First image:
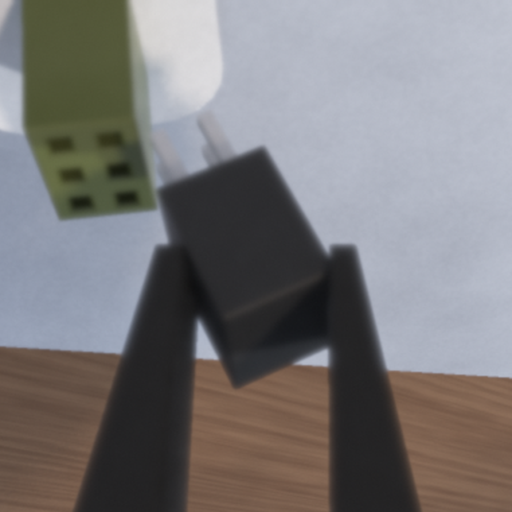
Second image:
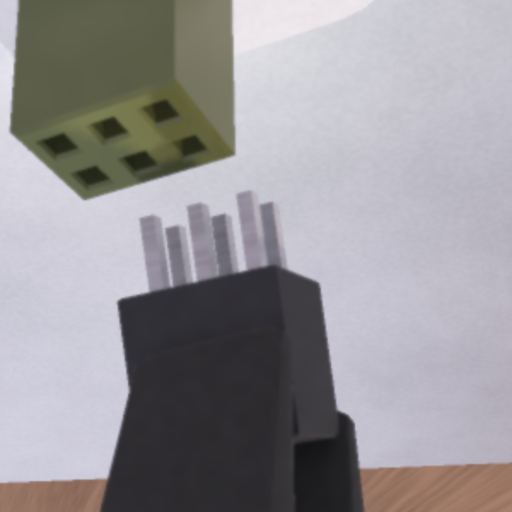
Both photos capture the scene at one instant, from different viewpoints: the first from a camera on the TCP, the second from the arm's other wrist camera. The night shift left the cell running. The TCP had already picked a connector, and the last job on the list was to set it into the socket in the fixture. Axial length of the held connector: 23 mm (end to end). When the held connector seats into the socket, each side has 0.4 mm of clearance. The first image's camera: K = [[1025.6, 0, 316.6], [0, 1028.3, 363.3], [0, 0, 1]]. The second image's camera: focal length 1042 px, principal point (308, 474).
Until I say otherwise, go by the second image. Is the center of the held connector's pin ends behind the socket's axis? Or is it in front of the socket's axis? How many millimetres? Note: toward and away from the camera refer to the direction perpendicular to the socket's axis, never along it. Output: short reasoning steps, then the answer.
The second image: leading end at (209, 211), socket at (124, 147)
The first image: leading end at (186, 157), socket at (94, 174)
Let g be the gap along the axis, d the offset away from the second image's camera, and s the offset to the right in the second image
s ≈ 7.8 mm
In the second image it looks 5.2 mm out along the axis: 0.8 g + 0.6 d - 0.03 s = 5.2
In the first image it looks 9.4 mm across the axis (right is positive): 0.94 d + 0.35 s = 9.4
Solving: g = 1.5 mm, d = 7.1 mm
Answer: behind, 7.1 mm

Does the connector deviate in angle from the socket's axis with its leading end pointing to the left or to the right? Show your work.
Leading end at (209, 211)
10 mm back along its center line: (223, 315)
If it were straight, that would be at (210, 304)
The difference has a component of 15.0 px to the right
At about 10.68 px/mm, that's 15.0 / 10.68 = 1.4 mm
Its rear end leans asin(1.4 / 10) = 8° that way, so its leading end points to the left
Answer: left

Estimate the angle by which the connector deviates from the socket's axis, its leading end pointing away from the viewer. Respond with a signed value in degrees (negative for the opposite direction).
-18

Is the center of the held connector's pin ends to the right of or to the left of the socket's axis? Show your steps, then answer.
Leading end at (209, 211), socket at (124, 147)
Gap along the axis ≈ 1.4 mm
Pushed straight in, it lands at (209, 198)
Its miss has a component of 84.8 px to the right
Scale that way ≈ 10.94 px/mm
Offset = 84.8 / 10.94 = 7.8 mm
Answer: right
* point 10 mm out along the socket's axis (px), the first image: (98, 253)
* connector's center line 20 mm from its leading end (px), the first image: (269, 310)
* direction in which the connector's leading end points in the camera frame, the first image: [-0.45, -0.82, 0.36]
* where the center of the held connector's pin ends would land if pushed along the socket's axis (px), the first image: (185, 146)

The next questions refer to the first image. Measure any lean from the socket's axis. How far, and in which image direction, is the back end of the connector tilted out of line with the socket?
19° to the right

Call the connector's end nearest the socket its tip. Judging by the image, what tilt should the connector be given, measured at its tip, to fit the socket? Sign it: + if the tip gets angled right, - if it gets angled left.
19°
